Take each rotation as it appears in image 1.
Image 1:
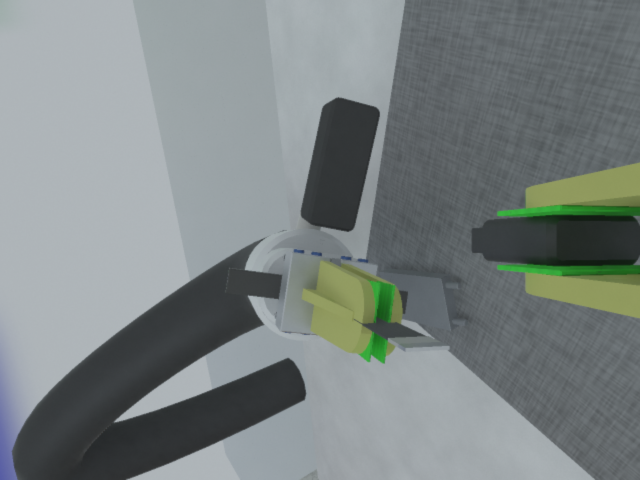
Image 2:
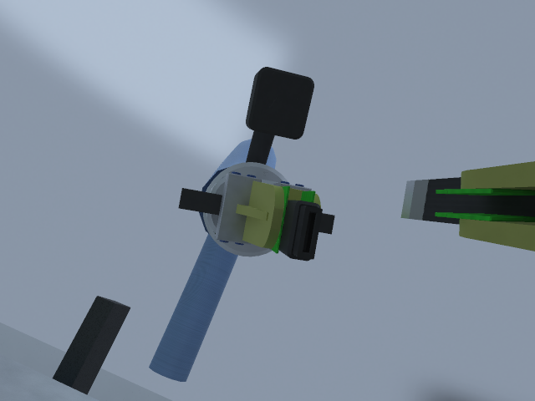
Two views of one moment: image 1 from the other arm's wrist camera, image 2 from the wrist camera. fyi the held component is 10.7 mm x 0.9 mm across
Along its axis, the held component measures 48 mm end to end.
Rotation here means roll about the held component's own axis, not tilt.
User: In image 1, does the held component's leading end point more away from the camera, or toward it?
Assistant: Toward
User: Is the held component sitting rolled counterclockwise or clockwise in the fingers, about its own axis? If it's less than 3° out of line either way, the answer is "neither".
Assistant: Counterclockwise
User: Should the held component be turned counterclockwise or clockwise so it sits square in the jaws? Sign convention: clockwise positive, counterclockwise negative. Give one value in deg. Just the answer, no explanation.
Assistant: 8
